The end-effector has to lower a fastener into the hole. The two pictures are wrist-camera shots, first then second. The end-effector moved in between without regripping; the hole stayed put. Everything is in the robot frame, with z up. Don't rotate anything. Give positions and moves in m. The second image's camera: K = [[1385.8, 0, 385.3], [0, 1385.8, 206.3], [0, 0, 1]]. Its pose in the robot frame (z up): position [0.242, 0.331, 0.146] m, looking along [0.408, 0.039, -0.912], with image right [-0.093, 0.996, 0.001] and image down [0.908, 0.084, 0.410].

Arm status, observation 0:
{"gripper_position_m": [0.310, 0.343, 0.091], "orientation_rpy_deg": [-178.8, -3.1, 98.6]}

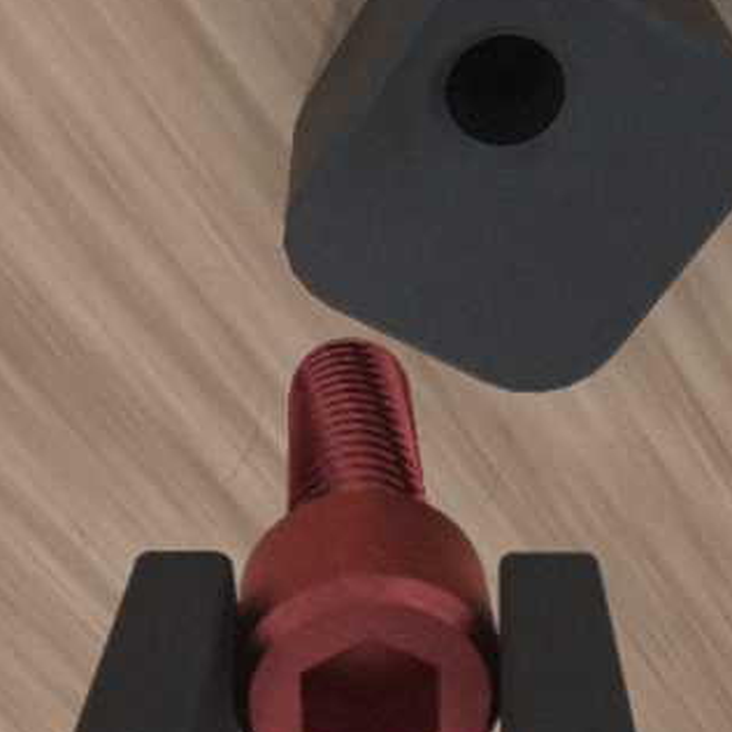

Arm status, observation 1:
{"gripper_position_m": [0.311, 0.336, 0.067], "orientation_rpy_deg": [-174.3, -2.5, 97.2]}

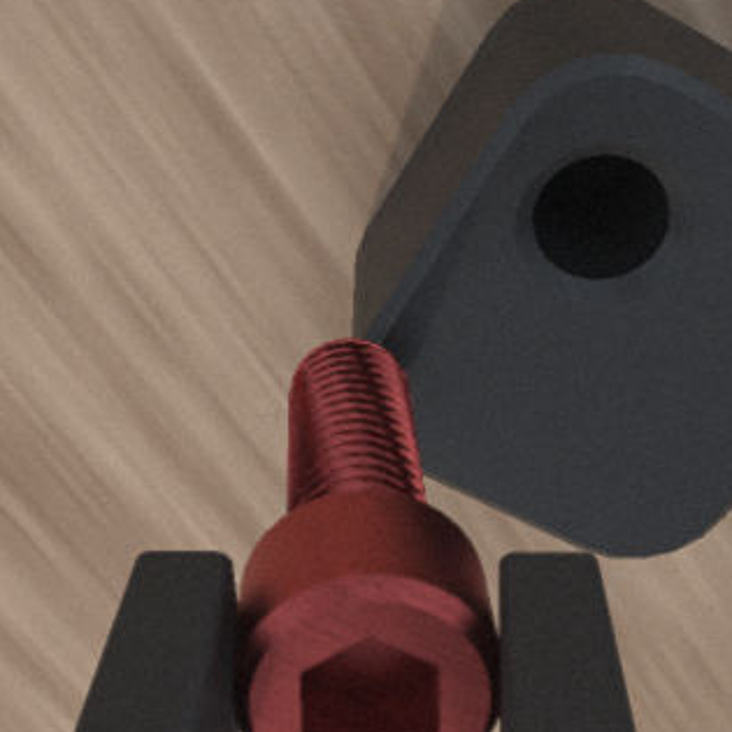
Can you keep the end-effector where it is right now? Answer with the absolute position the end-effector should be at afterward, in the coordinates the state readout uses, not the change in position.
[0.311, 0.336, 0.067]

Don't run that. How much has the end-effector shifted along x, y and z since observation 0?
[0.001, -0.007, -0.024]

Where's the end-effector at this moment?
[0.311, 0.336, 0.067]
